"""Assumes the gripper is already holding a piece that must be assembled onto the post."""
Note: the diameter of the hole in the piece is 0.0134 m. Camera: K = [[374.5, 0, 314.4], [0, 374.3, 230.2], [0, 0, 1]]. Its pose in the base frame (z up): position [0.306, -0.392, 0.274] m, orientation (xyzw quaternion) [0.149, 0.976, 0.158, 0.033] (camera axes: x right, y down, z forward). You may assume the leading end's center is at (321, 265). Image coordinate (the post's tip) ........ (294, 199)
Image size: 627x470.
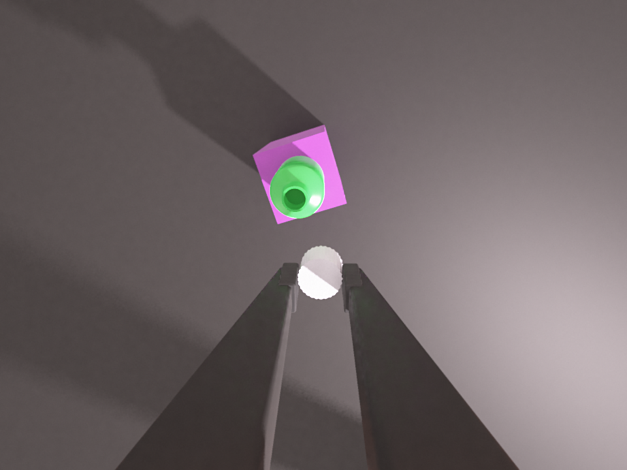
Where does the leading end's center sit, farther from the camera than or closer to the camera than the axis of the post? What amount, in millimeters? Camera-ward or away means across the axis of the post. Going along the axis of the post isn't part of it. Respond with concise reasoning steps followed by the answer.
Leading end at (321, 265), post at (294, 199)
Gap along the axis ≈ 6.5 mm
Pushed straight on, it lands at (321, 259)
Its miss has a component of 56.8 px farther from the camera
Scale that way ≈ 2.15 px/mm
Offset = 56.8 / 2.15 = 26.4 mm
So: 26.4 mm farther

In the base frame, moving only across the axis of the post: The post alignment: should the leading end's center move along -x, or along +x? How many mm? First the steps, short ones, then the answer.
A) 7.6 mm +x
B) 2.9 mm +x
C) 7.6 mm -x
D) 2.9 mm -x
Move right ≈ -14.6 mm, along [-0.92, 0.40, 0.00]
Move farther from the camera ≈ -26.4 mm, along [0.40, 0.92, 0.00]
x: -14.6 × -0.92 + -26.4 × 0.4 = 2.9 mm
So: B

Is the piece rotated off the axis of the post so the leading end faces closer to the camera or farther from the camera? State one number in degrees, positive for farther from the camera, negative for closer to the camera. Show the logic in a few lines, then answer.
If it were straight, the piece would be seen about 24° from end-on
It's seen about 24° from end-on
Its back end leans 24 - 24 = 0°
So: 0

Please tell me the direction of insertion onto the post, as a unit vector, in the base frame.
[0.00, 0.00, -1.00]

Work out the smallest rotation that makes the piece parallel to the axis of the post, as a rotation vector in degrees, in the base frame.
[0, -3, 0]

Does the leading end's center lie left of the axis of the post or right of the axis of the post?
right

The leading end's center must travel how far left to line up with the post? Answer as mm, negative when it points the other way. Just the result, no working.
14.6

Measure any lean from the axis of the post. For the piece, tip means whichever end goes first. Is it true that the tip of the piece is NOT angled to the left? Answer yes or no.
yes

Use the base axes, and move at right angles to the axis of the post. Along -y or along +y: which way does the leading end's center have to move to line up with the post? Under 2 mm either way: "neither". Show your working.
Move right ≈ -14.6 mm, along [-0.92, 0.40, 0.00]
Move farther from the camera ≈ -26.4 mm, along [0.40, 0.92, 0.00]
y: -14.6 × 0.4 + -26.4 × 0.92 = -30.1 mm
So: -y
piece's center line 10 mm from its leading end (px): (320, 275)
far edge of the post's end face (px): (293, 212)
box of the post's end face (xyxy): [281, 185, 308, 212]
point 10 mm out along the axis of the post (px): (293, 205)
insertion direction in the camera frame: [0.02, -0.32, 0.95]
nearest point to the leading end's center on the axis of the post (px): (293, 203)
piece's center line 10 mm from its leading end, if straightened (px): (321, 274)
